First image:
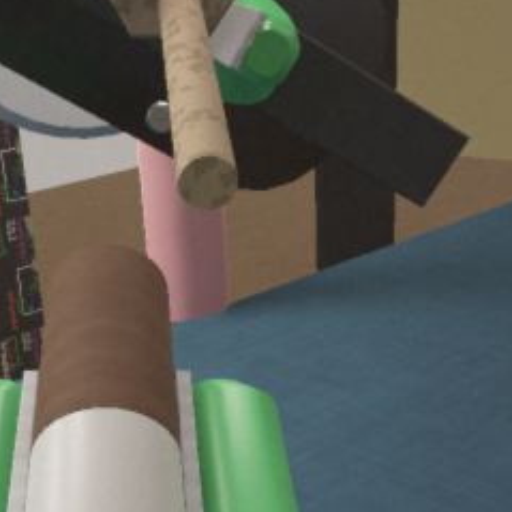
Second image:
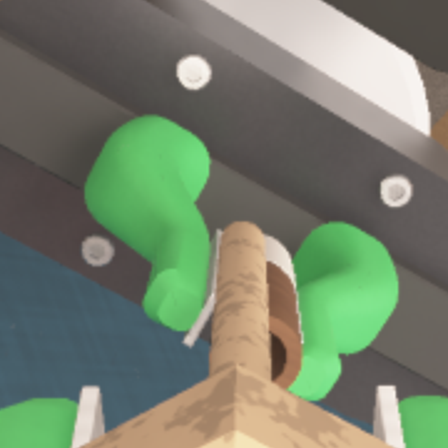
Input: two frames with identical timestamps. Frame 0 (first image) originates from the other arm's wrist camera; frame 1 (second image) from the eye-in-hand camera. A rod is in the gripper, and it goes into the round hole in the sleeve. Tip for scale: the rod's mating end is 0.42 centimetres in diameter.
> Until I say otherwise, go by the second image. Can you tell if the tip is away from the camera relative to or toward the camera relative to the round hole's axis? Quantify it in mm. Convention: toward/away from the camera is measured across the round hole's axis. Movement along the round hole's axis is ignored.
11.8 mm toward

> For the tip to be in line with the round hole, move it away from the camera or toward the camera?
Away
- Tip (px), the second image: [242, 243]
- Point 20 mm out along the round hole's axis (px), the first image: [110, 172]
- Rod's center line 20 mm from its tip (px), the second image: [241, 317]
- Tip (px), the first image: [207, 183]
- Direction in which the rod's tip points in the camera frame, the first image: [0.00, 0.63, -0.78]
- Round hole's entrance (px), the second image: [256, 358]
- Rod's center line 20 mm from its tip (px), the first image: [190, 72]
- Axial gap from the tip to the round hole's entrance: 0.1 mm

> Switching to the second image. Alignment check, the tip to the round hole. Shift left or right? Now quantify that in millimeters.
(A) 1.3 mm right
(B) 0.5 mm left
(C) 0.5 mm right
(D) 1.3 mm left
A

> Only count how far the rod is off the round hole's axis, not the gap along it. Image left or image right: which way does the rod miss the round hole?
Image left
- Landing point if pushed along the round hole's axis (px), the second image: [242, 242]
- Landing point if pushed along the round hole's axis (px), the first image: [208, 184]
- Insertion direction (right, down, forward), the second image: [0.00, -0.40, 0.92]
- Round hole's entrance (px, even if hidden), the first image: [108, 295]

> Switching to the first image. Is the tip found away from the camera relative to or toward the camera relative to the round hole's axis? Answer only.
Toward

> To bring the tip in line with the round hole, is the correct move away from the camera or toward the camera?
Away
